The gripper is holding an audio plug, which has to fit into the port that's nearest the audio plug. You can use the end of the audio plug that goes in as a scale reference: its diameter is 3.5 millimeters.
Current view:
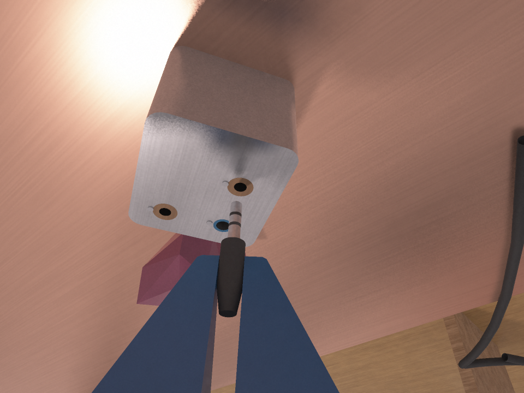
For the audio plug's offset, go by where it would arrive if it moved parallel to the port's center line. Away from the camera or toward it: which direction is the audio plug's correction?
Toward the camera.
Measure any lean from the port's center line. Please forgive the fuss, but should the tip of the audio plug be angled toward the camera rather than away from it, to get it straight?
No
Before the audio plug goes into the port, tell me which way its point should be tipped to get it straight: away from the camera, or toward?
Away
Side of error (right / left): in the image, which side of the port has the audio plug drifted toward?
Left
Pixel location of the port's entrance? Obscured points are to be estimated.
[240, 187]
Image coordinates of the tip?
[236, 203]
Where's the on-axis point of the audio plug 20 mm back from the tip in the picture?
[231, 262]
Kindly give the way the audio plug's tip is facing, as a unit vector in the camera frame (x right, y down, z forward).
[0.03, -0.79, 0.62]
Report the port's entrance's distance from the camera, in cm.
12.9 cm
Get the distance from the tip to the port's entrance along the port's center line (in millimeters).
6.2 mm
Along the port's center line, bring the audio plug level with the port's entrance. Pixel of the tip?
[237, 188]
